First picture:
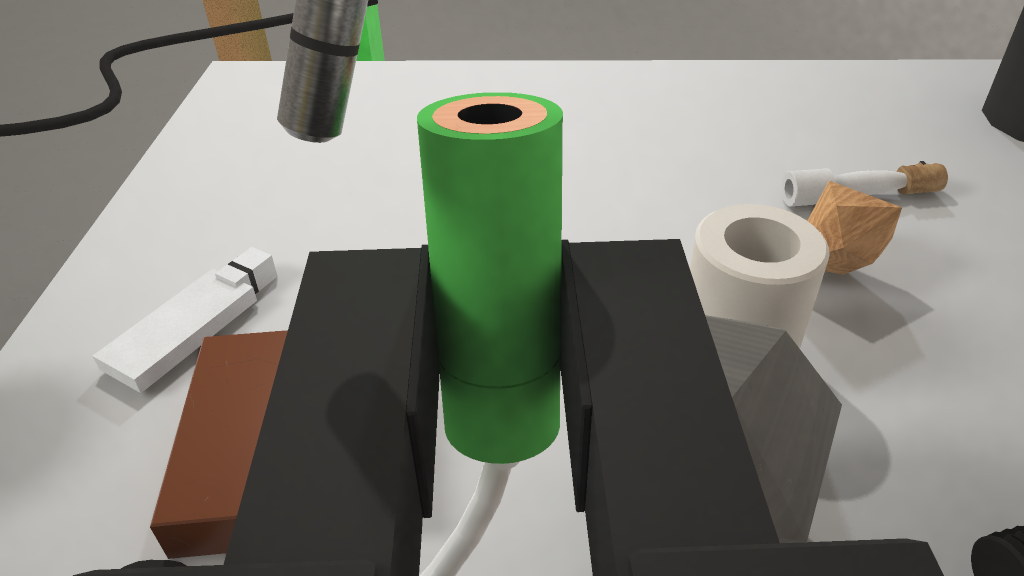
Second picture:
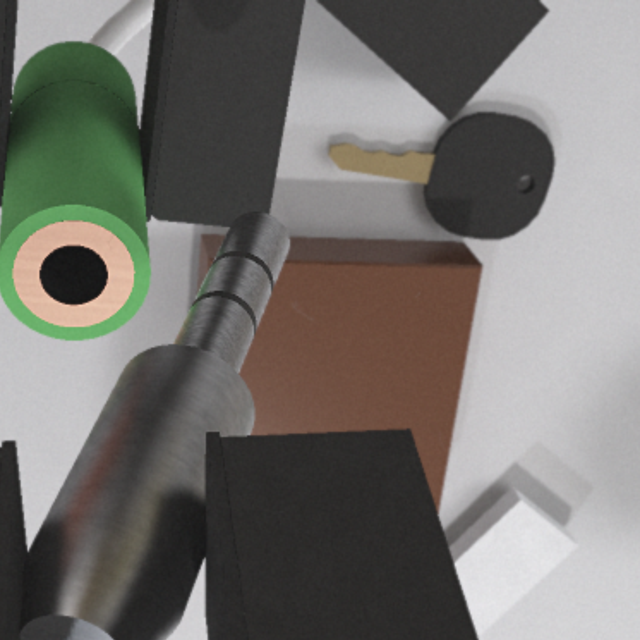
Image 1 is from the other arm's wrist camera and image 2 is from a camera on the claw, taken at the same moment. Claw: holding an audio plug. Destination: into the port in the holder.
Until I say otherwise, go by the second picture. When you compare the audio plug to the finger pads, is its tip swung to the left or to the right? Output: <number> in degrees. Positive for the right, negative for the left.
+18.2

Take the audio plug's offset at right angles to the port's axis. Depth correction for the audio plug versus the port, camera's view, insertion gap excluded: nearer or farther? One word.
farther

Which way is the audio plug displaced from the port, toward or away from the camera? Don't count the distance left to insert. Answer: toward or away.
toward

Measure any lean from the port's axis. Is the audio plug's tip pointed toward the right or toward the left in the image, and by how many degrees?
Toward the right, 18.2°

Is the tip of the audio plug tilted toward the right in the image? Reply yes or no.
yes

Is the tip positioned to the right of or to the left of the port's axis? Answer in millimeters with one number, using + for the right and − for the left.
+19.2

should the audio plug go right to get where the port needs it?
no

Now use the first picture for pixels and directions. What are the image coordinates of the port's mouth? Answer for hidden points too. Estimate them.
(489, 114)

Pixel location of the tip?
(308, 133)

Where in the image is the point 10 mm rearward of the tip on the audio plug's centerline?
(326, 34)

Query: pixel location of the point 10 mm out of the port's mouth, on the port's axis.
(486, 18)

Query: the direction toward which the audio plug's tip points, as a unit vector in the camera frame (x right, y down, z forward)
[-0.28, 0.85, 0.44]

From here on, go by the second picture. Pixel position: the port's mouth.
(73, 275)

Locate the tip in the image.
(260, 236)

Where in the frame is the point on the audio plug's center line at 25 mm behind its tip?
(199, 372)

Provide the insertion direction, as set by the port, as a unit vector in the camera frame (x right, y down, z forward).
[-0.04, -0.63, 0.77]

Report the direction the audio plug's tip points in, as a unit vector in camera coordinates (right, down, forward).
[0.27, -0.61, 0.74]

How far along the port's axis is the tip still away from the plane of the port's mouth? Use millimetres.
0.8 mm

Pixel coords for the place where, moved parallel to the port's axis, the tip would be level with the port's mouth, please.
(259, 232)

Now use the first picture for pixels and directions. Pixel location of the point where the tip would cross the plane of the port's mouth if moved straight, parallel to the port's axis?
(309, 141)

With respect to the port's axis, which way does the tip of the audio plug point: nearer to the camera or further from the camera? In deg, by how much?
nearer, 0.5°

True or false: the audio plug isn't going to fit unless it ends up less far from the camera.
False

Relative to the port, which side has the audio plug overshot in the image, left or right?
Left

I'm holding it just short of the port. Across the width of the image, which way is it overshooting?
To the left.
